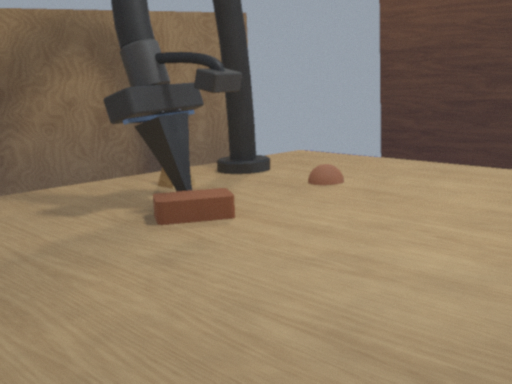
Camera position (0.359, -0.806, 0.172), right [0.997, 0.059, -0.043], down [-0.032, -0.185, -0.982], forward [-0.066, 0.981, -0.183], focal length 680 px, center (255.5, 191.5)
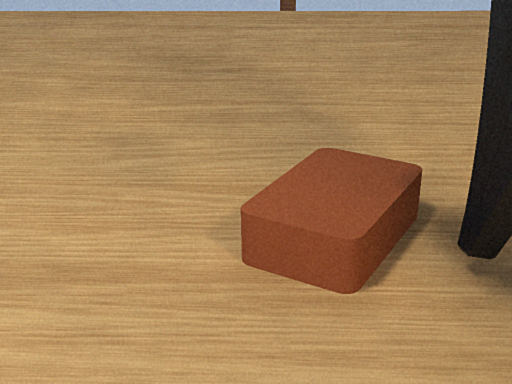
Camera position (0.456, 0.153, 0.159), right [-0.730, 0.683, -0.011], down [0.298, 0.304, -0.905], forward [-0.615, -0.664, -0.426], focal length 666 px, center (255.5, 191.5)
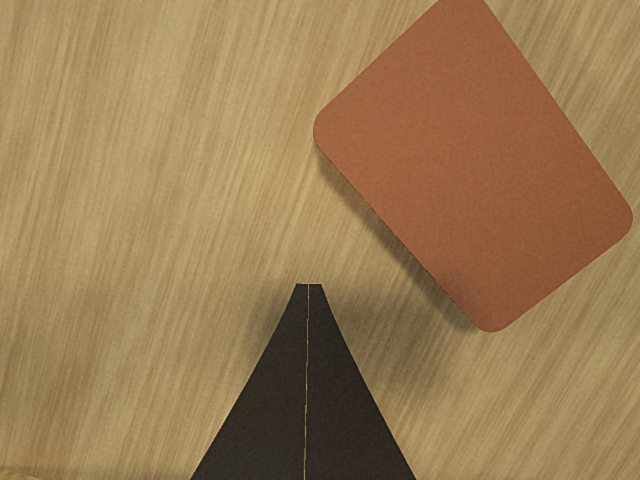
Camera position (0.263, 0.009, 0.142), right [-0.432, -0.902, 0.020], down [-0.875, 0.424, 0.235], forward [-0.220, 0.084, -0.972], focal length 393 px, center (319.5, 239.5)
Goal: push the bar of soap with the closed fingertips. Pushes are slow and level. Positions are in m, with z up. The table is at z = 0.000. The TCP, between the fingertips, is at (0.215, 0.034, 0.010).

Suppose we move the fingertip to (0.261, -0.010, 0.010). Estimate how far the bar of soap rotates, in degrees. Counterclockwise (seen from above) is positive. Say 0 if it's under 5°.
-25

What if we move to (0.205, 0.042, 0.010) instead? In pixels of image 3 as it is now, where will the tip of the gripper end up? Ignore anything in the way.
(300, 332)
